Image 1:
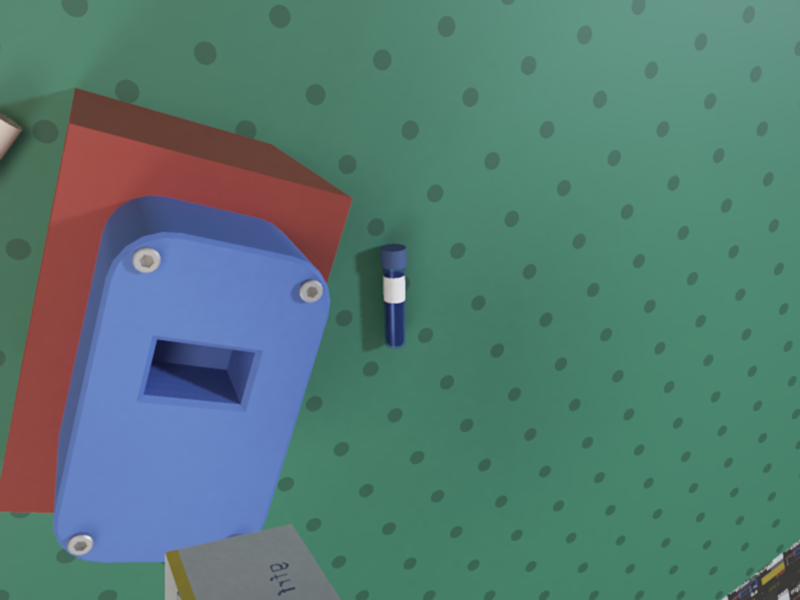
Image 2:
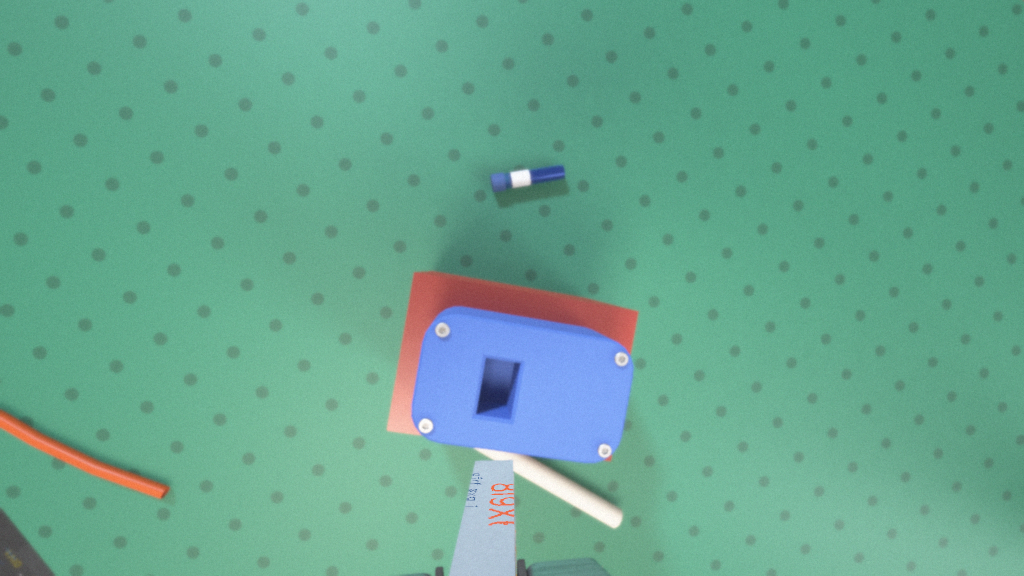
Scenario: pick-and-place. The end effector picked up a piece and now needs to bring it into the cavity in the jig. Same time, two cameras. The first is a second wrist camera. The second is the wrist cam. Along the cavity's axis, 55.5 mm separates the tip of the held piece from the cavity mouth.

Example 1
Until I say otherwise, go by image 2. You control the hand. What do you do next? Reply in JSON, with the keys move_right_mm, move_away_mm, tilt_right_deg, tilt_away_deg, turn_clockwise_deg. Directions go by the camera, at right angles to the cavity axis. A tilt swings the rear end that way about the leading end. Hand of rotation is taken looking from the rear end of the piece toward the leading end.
{"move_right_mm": 4.9, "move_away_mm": -4.3, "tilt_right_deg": 4, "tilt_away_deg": 6, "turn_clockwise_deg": 12}
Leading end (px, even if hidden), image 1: [228, 560]
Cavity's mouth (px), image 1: [201, 375]
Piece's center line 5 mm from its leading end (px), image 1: [240, 587]
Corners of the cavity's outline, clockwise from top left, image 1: [157, 341], [256, 354], [241, 407], [143, 397]
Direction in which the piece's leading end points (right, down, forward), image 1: [-0.48, -0.26, 0.84]
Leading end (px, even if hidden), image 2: [495, 496]
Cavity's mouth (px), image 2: [498, 389]
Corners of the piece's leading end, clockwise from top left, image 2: [480, 463], [508, 462], [511, 529], [482, 530]
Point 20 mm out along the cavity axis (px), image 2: [503, 410]
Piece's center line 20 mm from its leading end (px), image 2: [490, 556]
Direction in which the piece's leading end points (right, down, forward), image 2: [0.00, 0.04, 1.00]
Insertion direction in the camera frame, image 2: [-0.09, -0.04, 0.99]
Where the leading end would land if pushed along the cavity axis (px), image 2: [485, 405]
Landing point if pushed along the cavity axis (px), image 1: [174, 356]
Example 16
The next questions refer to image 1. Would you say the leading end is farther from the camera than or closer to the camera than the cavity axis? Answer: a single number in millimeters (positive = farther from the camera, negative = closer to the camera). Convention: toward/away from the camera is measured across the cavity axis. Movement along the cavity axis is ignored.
-5
